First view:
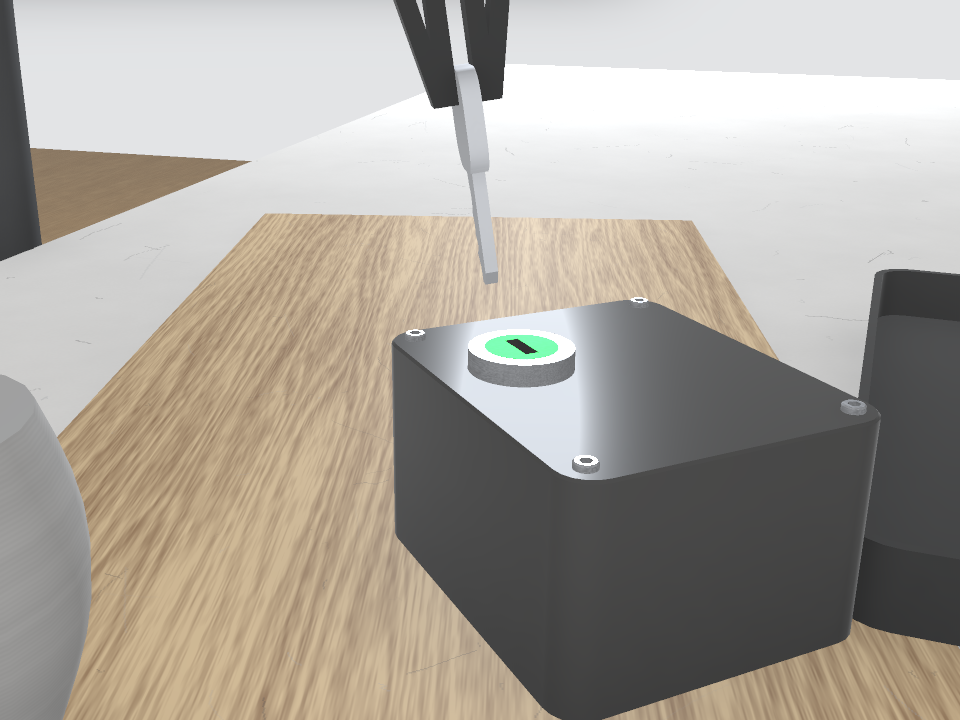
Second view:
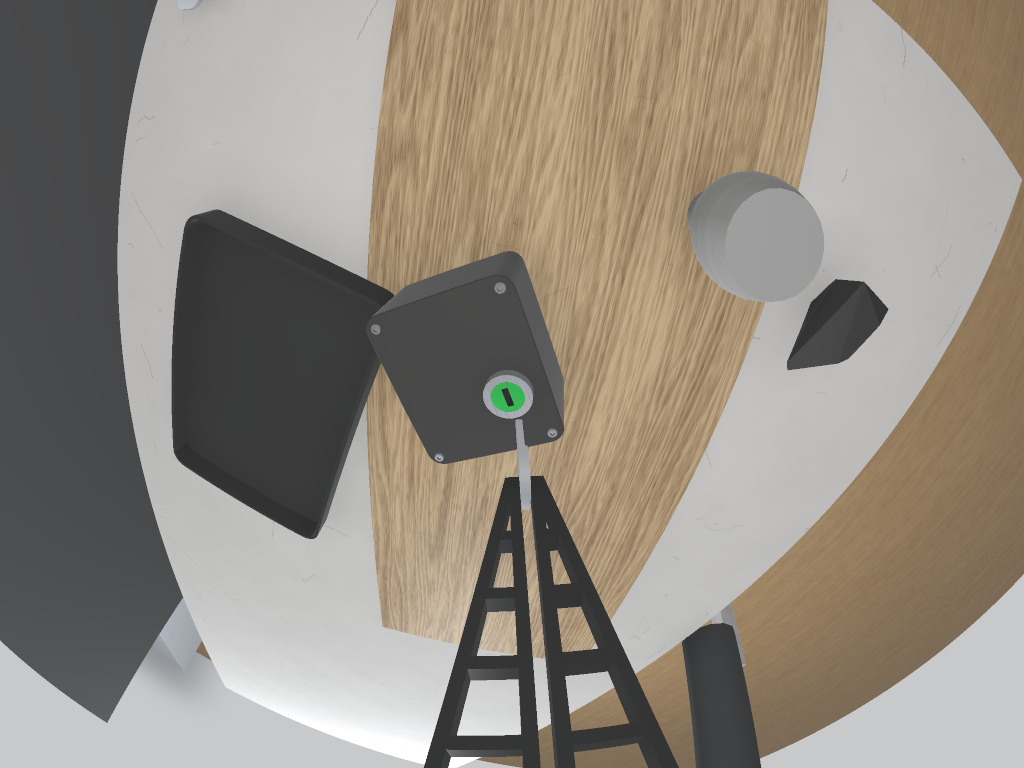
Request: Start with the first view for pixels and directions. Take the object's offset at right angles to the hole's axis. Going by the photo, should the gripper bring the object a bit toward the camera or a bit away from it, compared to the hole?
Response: A bit toward the camera, 4 mm.
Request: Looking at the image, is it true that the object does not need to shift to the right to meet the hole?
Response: No
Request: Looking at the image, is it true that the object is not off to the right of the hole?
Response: Yes
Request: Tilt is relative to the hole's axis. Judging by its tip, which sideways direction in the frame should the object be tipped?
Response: Left
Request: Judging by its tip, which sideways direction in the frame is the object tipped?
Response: Right
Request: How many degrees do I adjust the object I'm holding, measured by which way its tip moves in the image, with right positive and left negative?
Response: -8°
